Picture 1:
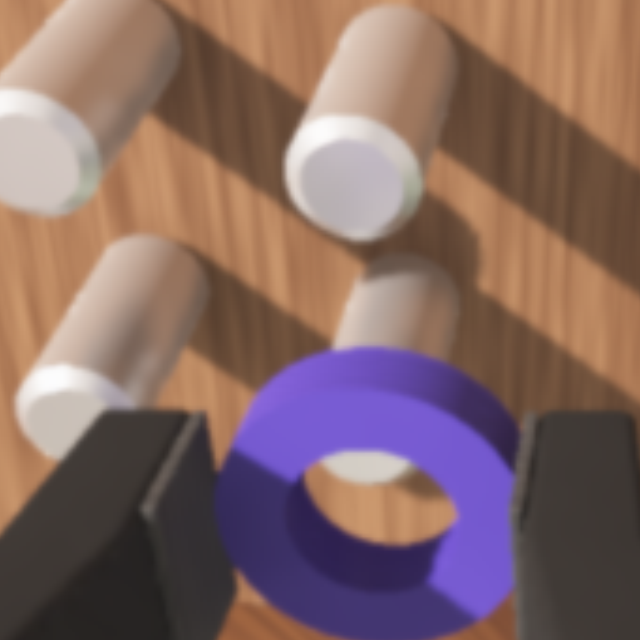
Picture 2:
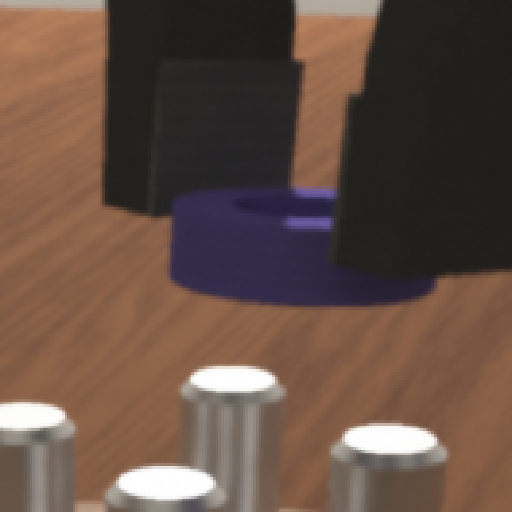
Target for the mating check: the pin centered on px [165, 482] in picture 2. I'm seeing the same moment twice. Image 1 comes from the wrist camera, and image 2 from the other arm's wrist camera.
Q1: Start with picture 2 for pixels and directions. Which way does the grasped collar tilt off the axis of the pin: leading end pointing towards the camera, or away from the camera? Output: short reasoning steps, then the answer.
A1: Leading end at (300, 282)
10 mm back along its center line: (308, 191)
If it were straight, that would be at (305, 192)
The difference has a component of 0.8 px away from the camera
At about 1.74 px/mm, that's 0.8 / 1.74 = 0.5 mm
Its rear end leans asin(0.5 / 10) = 3° that way, so its leading end points towards the camera
=> towards
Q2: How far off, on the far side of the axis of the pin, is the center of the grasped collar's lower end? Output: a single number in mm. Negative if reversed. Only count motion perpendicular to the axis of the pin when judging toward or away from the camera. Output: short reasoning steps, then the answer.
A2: Picture 2: leading end at (300, 282), pin at (165, 482)
Picture 1: leading end at (387, 476), pin at (365, 445)
Let g be the gap along the axis, d the offset away from picture 2's camera, and s the offset to the right in picture 2
s ≈ 14.4 mm
In picture 2 it looks 22.4 mm out along the axis: 0.95 g + 0.3 d - 0.01 s = 22.4
In picture 1 it looks 2.9 mm across the axis (right is positive): -0.93 d + 0.36 s = 2.9
Solving: g = 23.0 mm, d = 2.5 mm
=> 2.5
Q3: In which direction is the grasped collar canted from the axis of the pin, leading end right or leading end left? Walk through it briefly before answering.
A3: Leading end at (300, 282)
10 mm back along its center line: (308, 191)
If it were straight, that would be at (305, 192)
The difference has a component of 2.9 px right
At about 9.15 px/mm, that's 2.9 / 9.15 = 0.3 mm
Its rear end leans asin(0.3 / 10) = 2° that way, so its leading end points left
=> left
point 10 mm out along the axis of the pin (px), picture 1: (350, 497)
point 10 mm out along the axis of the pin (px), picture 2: (168, 398)
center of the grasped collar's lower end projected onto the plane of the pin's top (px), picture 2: (290, 479)
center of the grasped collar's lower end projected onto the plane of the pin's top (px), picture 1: (419, 354)
